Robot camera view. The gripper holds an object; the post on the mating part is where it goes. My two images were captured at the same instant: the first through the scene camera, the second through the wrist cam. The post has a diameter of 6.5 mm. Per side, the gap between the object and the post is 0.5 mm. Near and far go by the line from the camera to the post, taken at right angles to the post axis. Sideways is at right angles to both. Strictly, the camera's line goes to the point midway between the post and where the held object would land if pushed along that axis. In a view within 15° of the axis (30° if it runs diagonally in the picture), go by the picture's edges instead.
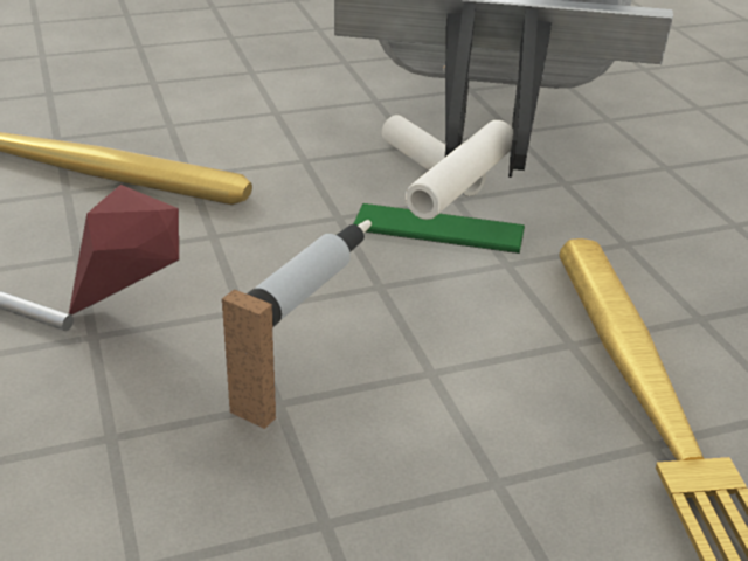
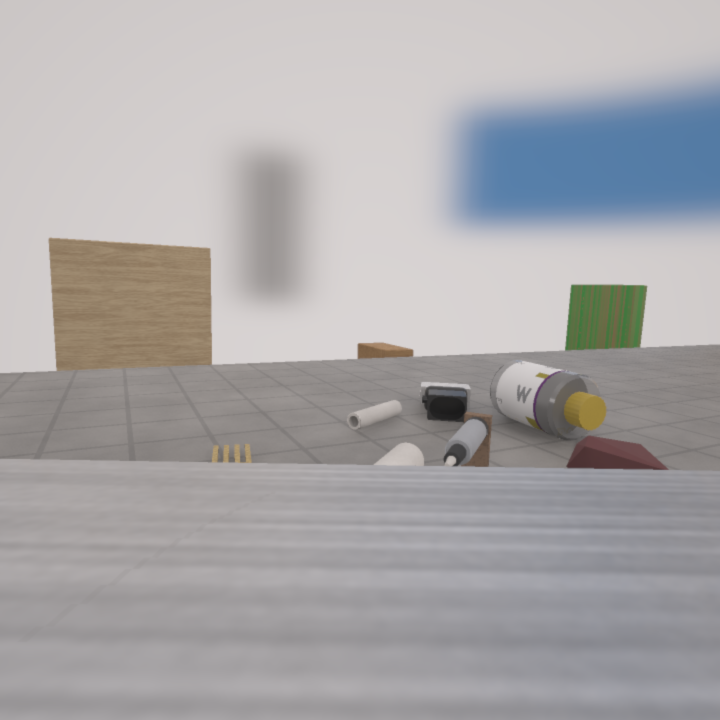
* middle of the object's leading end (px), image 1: (422, 201)
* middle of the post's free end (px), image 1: (368, 223)
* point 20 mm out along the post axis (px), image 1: (404, 194)
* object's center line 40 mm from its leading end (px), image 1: (485, 148)
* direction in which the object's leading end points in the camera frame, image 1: [-0.53, 0.47, -0.71]
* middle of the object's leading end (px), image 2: (407, 459)
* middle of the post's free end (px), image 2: (446, 466)
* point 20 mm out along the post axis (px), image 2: (430, 487)
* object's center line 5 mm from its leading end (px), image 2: (402, 464)
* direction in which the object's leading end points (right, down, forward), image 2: [0.41, -0.12, 0.90]
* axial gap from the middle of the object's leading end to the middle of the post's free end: 12.1 mm
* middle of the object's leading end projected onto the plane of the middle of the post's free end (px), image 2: (418, 448)
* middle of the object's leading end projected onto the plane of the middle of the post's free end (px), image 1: (400, 220)
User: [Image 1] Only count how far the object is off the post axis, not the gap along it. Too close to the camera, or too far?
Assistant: Too close.
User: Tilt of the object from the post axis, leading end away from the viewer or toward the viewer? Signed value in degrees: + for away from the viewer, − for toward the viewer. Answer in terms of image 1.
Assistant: 0
